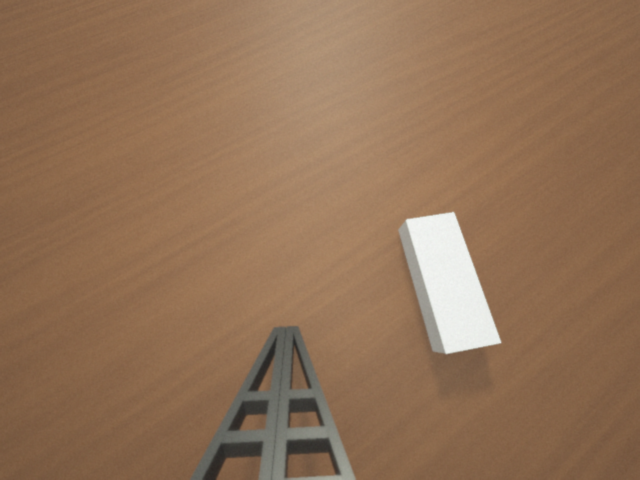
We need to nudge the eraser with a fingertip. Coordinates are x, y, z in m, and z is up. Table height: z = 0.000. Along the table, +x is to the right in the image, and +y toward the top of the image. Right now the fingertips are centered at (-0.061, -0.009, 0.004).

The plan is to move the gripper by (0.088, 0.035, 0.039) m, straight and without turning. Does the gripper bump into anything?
No

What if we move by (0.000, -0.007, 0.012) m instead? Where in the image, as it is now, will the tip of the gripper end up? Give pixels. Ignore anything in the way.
(282, 355)
